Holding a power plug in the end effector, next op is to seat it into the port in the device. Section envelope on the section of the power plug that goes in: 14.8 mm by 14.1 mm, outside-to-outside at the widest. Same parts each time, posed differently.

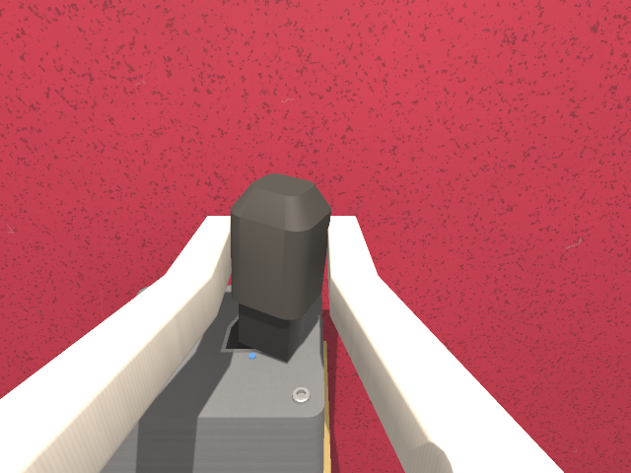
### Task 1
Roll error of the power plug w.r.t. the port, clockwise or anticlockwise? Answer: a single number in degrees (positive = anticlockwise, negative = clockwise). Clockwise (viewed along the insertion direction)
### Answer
-24
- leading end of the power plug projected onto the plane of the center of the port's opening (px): (275, 340)
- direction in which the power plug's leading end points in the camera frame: [-0.09, 0.88, 0.46]
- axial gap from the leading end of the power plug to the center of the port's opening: 1.2 mm

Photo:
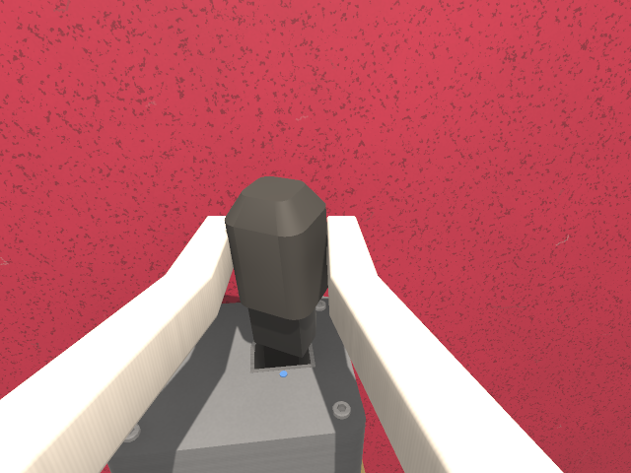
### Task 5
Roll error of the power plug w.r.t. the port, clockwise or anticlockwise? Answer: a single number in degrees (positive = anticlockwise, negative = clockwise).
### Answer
-32
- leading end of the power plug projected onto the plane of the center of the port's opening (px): (290, 347)
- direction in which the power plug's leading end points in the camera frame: [0.05, 0.85, 0.53]
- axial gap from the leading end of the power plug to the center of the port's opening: 5.5 mm

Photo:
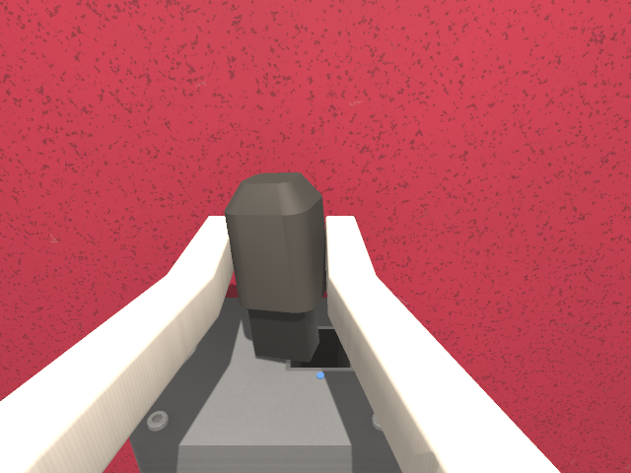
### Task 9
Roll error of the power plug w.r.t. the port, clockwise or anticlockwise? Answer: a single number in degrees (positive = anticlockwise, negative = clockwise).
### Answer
-17
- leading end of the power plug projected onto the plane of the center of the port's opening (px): (291, 348)
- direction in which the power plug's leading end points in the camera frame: [0.08, 0.94, 0.34]
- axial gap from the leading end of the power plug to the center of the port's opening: 1.7 mm
